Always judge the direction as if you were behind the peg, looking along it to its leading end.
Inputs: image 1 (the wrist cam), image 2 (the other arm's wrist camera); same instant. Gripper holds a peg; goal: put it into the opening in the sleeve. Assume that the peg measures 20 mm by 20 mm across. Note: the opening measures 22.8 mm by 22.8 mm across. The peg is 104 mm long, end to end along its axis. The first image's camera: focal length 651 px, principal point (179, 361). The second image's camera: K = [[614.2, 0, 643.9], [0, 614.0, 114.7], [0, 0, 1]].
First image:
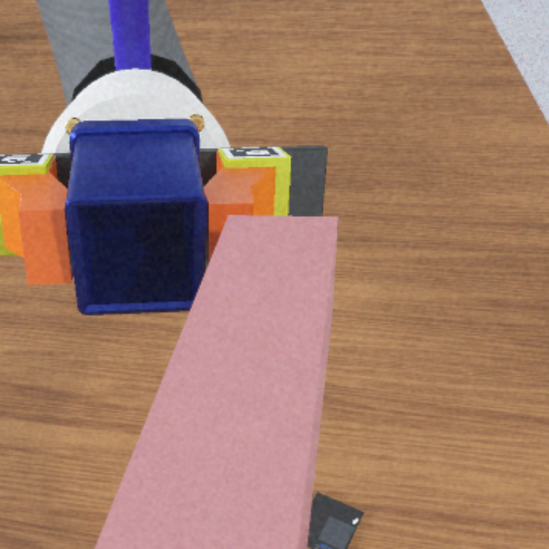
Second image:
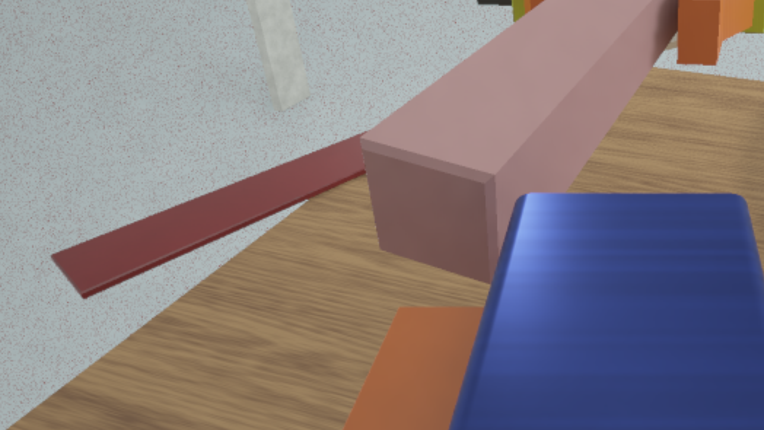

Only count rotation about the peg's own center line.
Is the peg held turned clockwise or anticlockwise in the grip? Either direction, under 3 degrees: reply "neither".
anticlockwise
